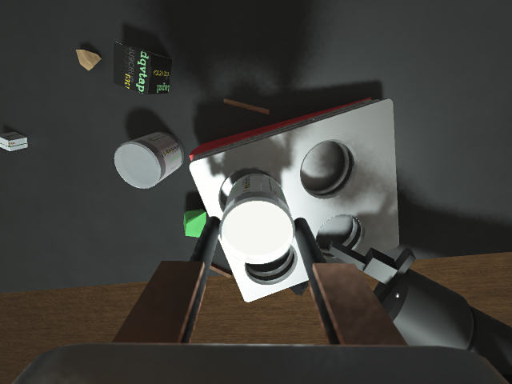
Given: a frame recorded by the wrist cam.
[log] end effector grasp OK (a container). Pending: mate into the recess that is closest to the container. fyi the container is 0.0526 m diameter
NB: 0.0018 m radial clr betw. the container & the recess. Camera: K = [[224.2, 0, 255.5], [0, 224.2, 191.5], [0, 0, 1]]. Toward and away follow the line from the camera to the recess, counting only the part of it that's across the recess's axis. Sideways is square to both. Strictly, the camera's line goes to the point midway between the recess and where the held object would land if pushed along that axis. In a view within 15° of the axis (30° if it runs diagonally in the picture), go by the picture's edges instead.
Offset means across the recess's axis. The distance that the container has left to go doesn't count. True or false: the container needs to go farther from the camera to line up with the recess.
False
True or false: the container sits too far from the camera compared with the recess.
True
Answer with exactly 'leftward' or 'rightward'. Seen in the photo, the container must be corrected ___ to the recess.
leftward
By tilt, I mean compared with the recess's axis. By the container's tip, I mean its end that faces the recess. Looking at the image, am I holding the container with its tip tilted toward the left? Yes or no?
No
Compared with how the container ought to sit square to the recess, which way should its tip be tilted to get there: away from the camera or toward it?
Toward it
